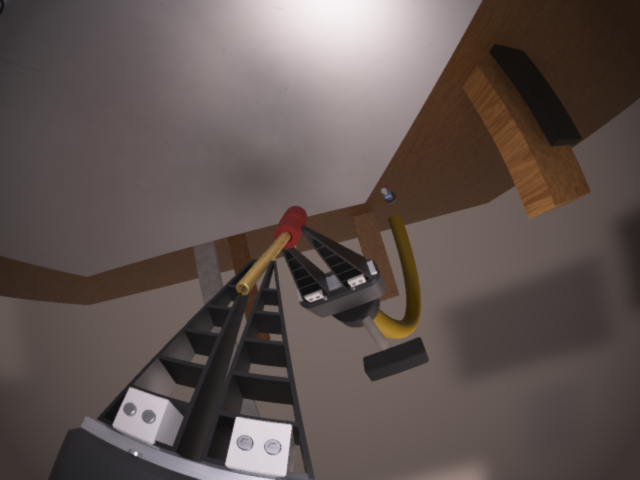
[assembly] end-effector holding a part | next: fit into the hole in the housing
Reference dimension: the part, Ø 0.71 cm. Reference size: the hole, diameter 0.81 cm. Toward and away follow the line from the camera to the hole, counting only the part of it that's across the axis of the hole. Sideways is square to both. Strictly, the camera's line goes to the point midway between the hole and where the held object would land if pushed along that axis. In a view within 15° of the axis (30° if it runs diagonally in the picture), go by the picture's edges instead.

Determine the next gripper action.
Swing the part's rear end 6 deg right and 3 deg toward the camera, pivoting on its tip. Move the part 1 mm right and 1 mm away from the camera. Then slide it straight in.
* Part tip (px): [285, 236]
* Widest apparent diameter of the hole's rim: 11 px
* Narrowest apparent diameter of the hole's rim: 10 px
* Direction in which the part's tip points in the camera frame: [0.16, -0.34, 0.93]
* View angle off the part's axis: 25 deg
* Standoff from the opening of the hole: 2 mm
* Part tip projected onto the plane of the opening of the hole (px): [286, 235]
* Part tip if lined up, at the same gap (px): [285, 238]
